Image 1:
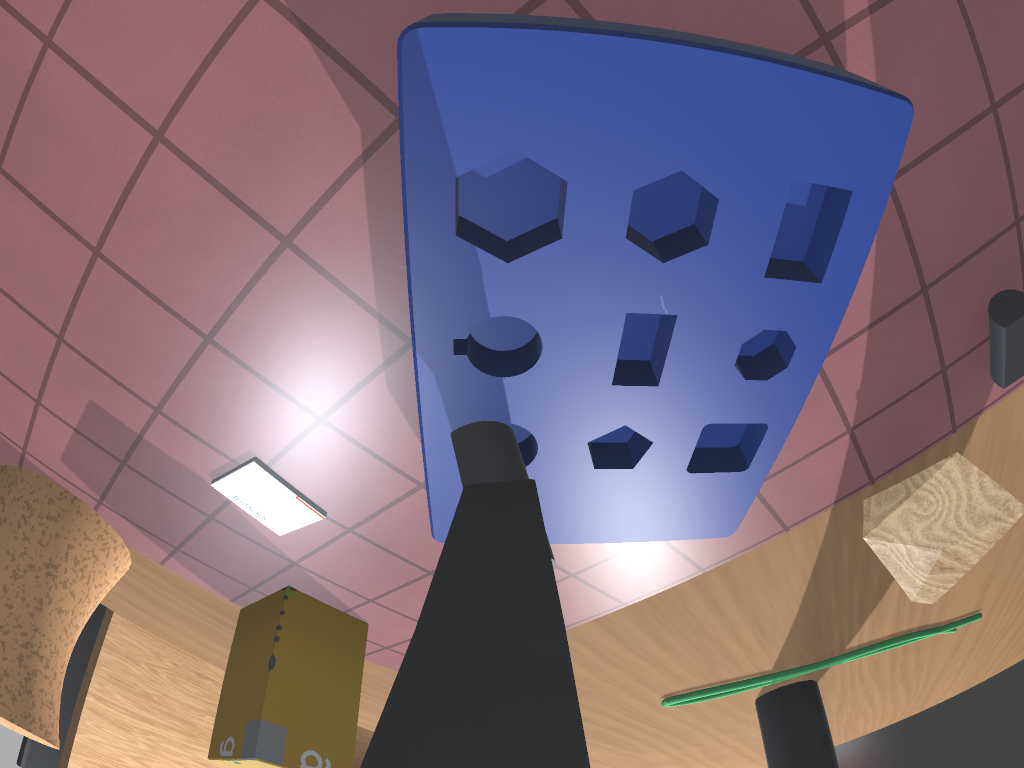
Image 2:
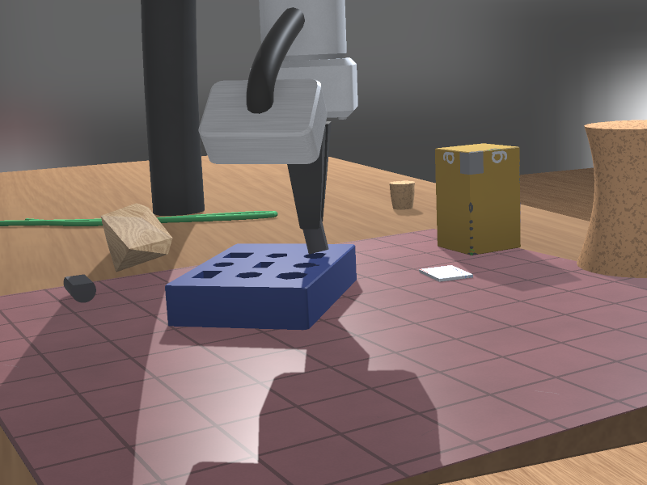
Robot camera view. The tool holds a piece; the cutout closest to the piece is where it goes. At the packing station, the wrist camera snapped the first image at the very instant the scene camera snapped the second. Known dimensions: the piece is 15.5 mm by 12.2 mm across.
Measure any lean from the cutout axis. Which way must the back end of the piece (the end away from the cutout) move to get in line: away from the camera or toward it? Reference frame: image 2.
Toward it

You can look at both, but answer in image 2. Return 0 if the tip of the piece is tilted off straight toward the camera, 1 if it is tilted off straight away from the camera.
0

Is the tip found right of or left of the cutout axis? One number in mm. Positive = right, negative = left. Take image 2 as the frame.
2.9

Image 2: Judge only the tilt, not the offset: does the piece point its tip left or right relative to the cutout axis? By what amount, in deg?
Right, 11 deg

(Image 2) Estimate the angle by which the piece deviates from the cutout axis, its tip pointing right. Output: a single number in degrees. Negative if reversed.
11

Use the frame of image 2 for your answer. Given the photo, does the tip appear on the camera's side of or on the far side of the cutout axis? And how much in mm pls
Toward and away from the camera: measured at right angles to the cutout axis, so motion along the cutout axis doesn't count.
Camera's side, 6.6 mm

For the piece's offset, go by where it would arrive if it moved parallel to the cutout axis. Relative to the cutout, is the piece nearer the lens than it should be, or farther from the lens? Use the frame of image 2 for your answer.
Nearer

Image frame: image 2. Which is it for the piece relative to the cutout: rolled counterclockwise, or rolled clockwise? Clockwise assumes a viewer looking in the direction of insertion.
Counterclockwise

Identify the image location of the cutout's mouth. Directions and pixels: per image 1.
(499, 449)

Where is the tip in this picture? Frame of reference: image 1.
(477, 445)

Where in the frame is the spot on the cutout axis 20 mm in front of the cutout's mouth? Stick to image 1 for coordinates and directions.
(500, 527)

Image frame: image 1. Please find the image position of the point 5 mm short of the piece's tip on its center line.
(483, 465)

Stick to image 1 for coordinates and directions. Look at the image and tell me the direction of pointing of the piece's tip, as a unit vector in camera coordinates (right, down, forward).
[-0.25, -0.74, 0.63]

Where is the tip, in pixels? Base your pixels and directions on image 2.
(320, 251)

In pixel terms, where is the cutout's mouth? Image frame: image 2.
(316, 255)

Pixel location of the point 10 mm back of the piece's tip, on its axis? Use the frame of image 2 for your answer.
(317, 235)

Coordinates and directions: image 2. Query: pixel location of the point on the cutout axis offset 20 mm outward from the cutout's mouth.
(314, 224)

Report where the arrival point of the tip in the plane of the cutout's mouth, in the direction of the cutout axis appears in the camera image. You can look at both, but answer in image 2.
(321, 257)

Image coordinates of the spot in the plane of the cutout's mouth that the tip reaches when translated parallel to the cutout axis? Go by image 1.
(478, 430)

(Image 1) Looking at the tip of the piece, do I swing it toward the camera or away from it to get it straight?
Away

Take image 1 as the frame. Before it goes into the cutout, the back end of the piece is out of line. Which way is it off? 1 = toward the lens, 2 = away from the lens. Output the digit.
2
